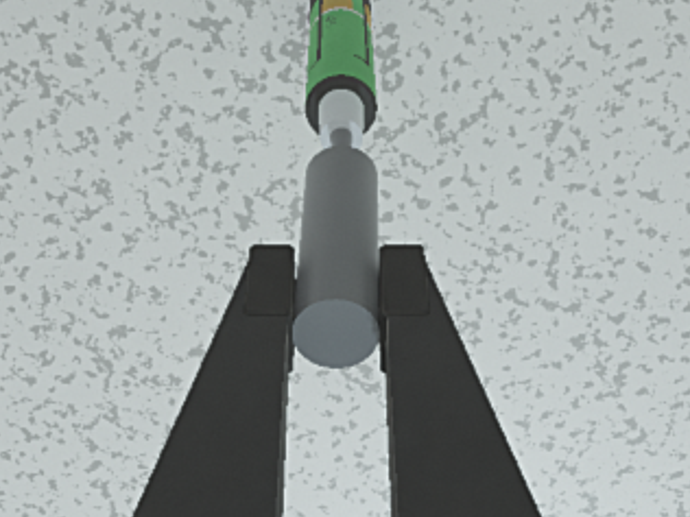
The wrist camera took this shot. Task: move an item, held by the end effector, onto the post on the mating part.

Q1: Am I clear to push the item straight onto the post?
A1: Not yet. Tilt the item's tail end 4° toward the camera, pivoting on its leading end. Then slide it straight on.
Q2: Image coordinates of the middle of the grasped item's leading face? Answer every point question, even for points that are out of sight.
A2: [341, 176]
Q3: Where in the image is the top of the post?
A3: [341, 158]
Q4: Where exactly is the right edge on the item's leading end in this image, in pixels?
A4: [377, 176]
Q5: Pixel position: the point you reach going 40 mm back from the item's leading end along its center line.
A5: [335, 333]
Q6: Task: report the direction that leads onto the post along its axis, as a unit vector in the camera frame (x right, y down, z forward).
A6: [0.00, -0.53, 0.85]
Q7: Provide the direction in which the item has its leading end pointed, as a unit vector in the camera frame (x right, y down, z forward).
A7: [0.02, -0.59, 0.80]
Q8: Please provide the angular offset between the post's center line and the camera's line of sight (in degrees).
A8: 25°
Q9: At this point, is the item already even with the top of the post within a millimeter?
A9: No
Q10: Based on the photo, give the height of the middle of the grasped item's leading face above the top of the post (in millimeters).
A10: 6.7 mm
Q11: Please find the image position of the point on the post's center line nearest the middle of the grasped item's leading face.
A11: [341, 176]
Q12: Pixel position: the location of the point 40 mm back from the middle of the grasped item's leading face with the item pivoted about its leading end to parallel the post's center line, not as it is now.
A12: [342, 313]
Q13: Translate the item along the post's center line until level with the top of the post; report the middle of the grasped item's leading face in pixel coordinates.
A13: [341, 158]
